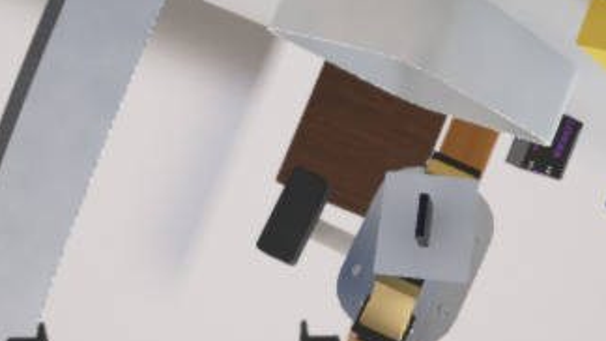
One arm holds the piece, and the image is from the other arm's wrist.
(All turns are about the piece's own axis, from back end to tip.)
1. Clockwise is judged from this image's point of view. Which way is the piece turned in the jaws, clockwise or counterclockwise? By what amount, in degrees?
counterclockwise, 18°

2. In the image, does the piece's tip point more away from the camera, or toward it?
toward

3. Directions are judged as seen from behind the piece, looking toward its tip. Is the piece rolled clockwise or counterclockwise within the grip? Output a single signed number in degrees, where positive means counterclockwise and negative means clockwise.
-18

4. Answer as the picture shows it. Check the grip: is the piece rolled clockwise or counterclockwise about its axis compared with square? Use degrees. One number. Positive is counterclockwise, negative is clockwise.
18
